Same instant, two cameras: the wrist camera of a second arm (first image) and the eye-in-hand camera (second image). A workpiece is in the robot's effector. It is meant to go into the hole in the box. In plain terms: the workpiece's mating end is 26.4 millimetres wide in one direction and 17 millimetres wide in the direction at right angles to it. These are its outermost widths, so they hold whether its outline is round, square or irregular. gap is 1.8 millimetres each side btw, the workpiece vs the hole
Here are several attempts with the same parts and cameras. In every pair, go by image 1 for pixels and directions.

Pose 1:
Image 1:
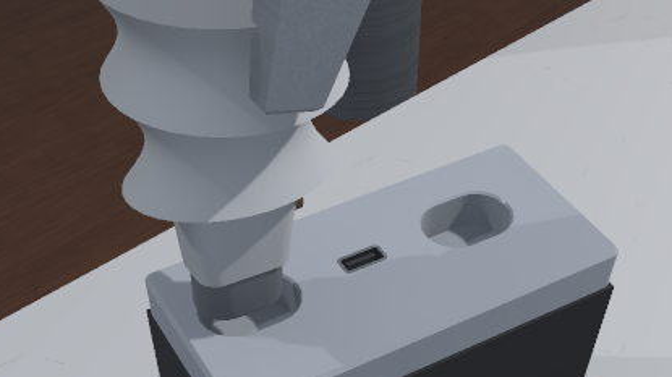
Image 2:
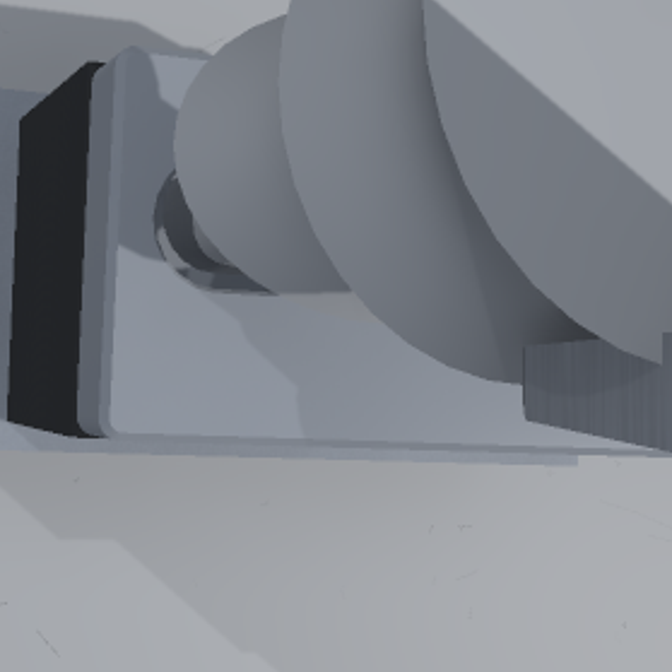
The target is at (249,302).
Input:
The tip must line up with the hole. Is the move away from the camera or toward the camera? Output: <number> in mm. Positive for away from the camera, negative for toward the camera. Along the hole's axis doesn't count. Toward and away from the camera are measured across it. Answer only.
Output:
1.4

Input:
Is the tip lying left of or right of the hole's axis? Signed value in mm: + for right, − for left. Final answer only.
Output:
-3.0

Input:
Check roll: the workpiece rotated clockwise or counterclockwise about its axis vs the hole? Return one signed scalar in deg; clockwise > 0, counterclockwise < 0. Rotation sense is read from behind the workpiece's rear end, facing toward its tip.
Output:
-1

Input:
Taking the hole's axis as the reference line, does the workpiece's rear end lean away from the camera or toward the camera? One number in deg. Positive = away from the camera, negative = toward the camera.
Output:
5
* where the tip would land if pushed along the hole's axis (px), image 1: (239,307)

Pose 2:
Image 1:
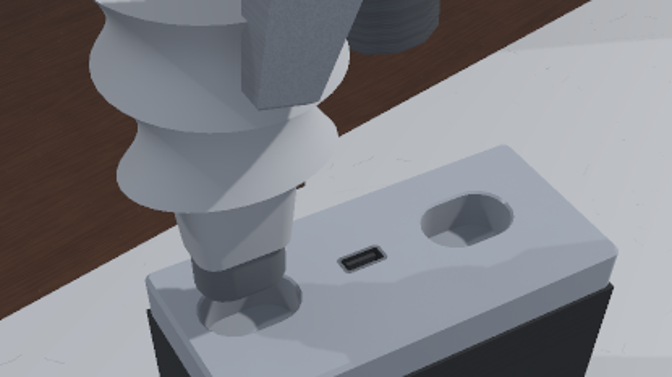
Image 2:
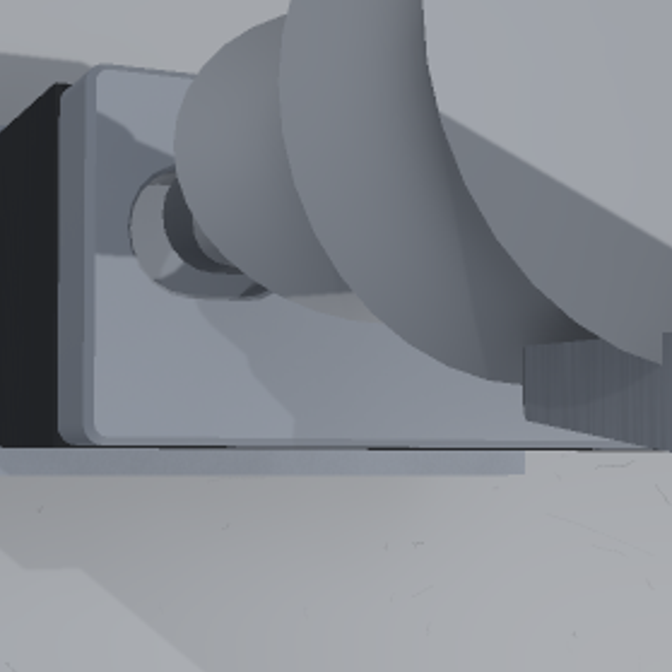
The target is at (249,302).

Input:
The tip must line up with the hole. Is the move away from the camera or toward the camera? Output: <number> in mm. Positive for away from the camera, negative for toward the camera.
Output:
1.0

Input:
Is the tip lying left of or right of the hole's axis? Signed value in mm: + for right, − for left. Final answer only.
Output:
-1.8

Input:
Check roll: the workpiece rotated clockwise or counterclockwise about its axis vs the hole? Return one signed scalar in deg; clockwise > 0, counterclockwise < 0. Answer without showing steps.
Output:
0

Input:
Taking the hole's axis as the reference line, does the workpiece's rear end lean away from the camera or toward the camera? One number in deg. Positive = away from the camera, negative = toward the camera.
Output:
0
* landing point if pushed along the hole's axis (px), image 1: (243,305)

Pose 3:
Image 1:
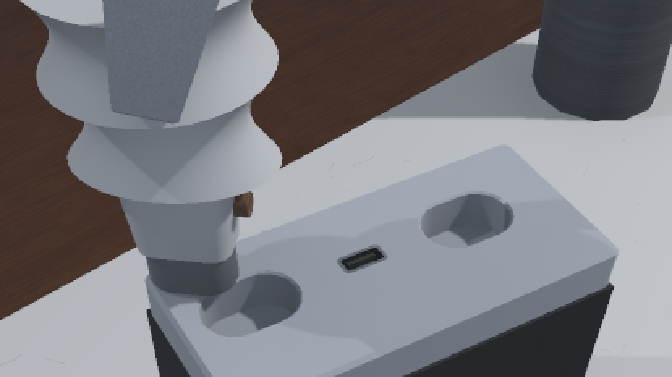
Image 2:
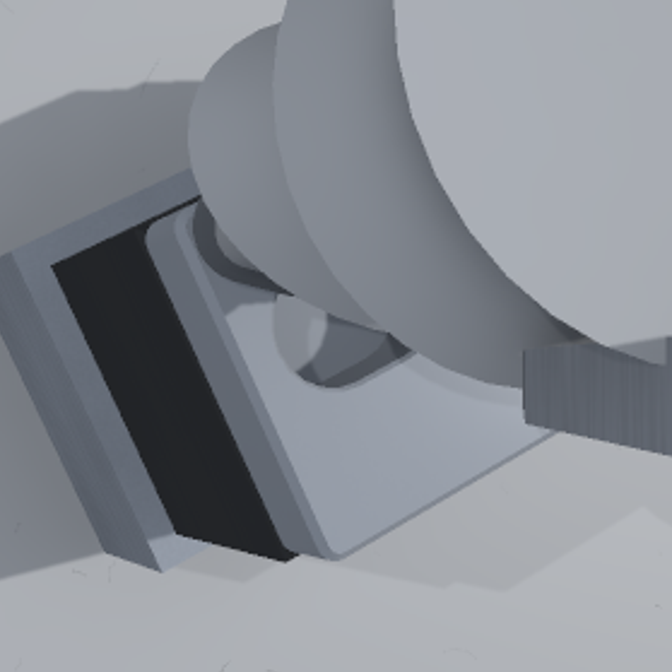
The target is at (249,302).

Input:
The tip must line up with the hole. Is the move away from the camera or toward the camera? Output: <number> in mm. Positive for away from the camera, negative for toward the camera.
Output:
-12.3

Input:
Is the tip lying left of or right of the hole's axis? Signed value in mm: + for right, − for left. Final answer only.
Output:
-14.9

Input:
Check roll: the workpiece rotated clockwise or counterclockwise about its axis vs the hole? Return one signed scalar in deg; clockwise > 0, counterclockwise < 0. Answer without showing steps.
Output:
39

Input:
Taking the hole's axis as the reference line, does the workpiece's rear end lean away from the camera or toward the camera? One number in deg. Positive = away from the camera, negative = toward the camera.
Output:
3
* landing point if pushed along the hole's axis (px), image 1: (195,278)

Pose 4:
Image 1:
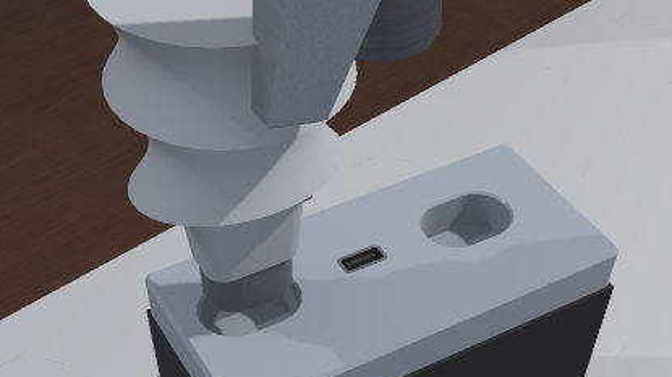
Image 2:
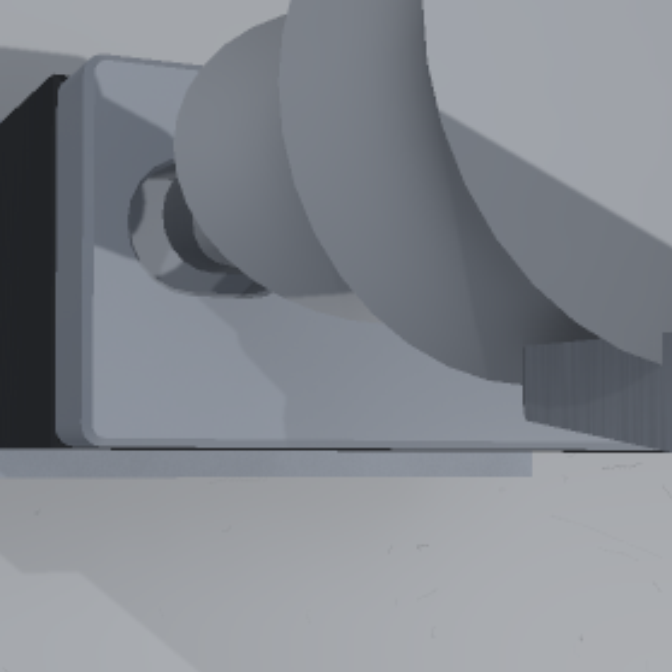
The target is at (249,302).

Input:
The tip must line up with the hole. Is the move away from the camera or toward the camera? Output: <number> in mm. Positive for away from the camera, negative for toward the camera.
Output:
0.0

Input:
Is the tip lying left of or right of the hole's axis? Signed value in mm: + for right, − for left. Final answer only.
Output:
0.0

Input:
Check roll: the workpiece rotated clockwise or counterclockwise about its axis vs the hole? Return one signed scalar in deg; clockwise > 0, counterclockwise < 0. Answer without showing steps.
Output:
0

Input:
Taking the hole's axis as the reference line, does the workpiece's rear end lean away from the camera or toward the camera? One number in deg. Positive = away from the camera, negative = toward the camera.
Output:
0
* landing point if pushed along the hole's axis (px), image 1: (249,302)

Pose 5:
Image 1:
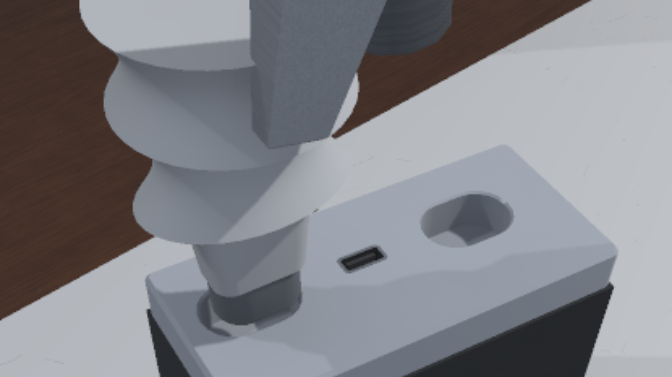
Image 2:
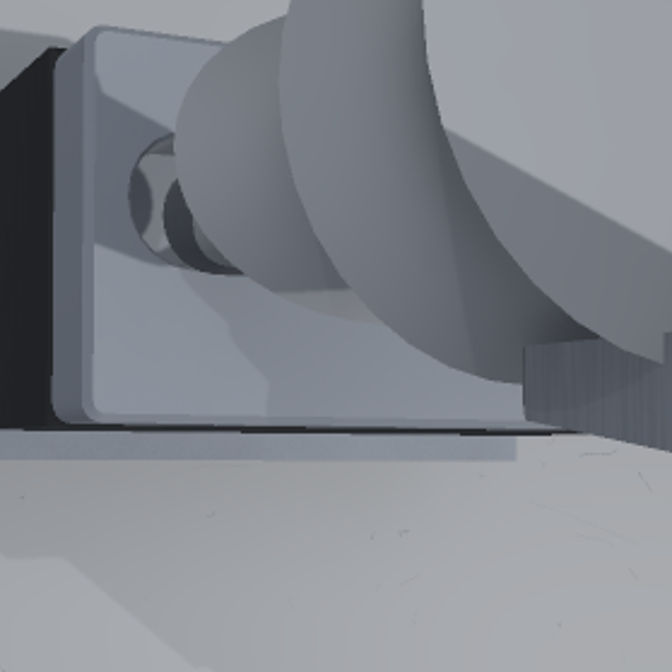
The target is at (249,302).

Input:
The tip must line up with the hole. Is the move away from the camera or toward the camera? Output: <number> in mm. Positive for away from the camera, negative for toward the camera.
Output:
3.3

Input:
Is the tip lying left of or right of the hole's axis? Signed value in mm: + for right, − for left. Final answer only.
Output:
2.1

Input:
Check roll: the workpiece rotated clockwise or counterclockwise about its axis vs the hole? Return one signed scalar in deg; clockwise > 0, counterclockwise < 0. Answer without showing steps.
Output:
0

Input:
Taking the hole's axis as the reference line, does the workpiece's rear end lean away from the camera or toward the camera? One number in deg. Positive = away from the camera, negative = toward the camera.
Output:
-1
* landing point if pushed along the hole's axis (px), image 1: (257,310)

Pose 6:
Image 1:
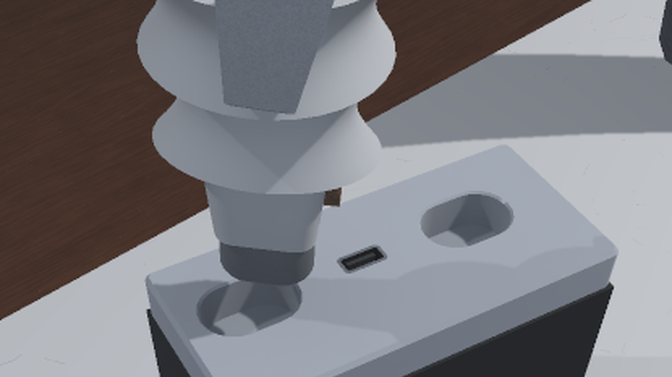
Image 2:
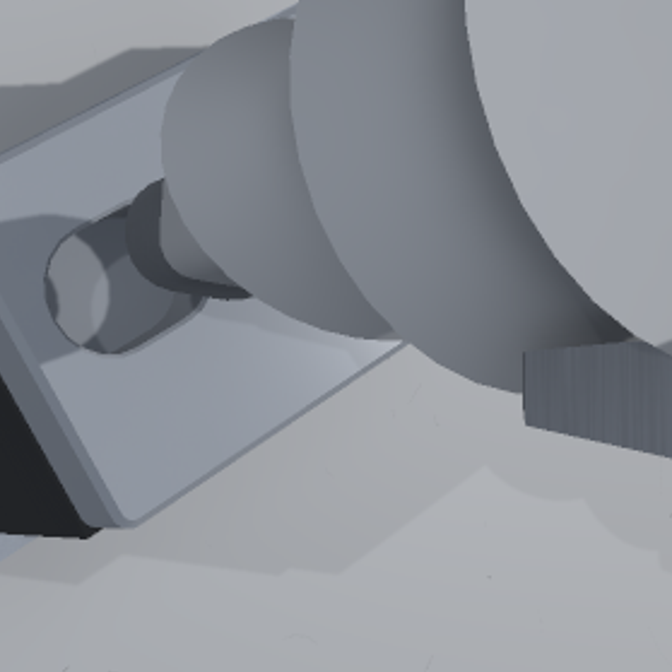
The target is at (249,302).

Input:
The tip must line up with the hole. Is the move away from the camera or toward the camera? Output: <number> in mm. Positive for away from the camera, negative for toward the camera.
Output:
-2.6

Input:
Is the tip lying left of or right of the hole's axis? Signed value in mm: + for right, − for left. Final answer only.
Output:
5.8

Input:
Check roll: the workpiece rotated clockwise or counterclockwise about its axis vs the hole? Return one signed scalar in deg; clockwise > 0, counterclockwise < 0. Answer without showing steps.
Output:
36

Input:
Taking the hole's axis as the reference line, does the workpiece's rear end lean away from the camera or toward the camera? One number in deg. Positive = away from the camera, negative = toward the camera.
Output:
-1
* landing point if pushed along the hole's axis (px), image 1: (269,295)
